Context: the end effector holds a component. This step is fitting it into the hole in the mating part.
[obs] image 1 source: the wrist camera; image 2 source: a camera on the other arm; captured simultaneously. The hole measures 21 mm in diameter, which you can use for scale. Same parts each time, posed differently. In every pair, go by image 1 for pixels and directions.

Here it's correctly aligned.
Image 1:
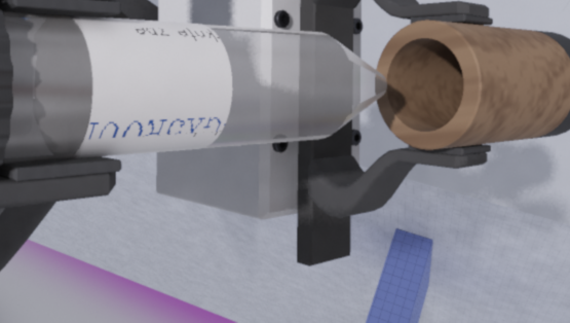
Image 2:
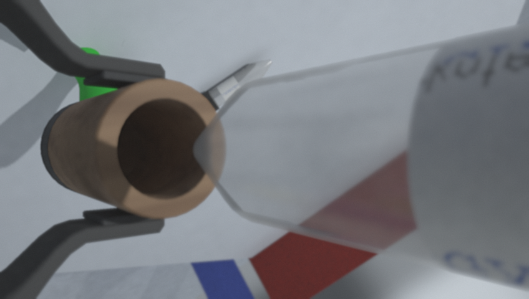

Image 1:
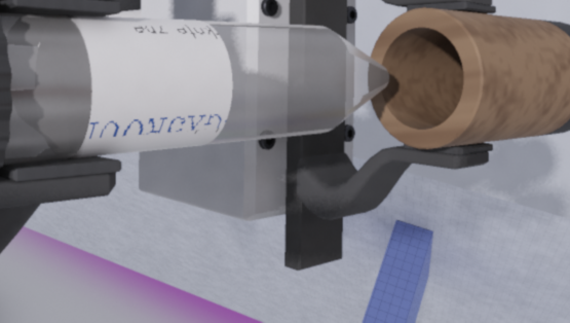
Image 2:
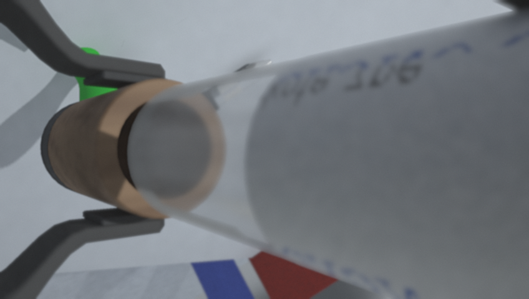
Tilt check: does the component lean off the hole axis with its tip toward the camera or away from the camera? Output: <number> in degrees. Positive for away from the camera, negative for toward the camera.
0

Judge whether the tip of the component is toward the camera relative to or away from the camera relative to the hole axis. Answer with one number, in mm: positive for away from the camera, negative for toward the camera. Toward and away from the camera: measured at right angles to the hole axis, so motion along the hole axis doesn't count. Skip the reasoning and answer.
+6.5
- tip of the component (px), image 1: (379, 77)
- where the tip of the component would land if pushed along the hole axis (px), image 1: (394, 77)

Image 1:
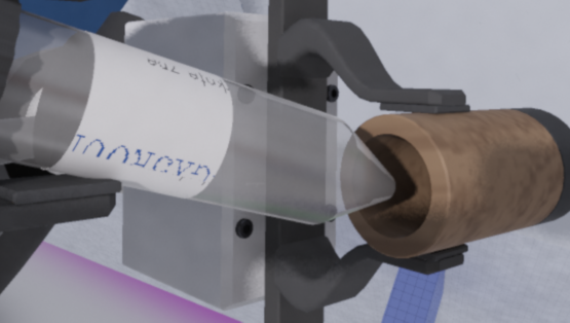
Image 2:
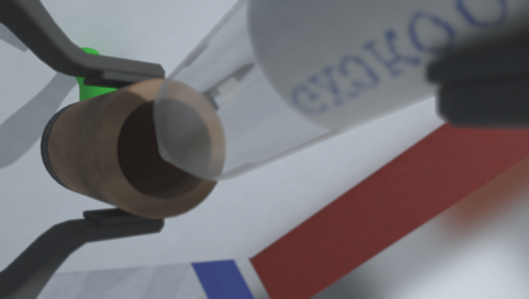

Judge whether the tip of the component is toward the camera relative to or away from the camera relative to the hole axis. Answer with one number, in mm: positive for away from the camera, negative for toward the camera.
0.0
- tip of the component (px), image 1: (385, 187)
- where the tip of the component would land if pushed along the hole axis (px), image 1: (389, 186)
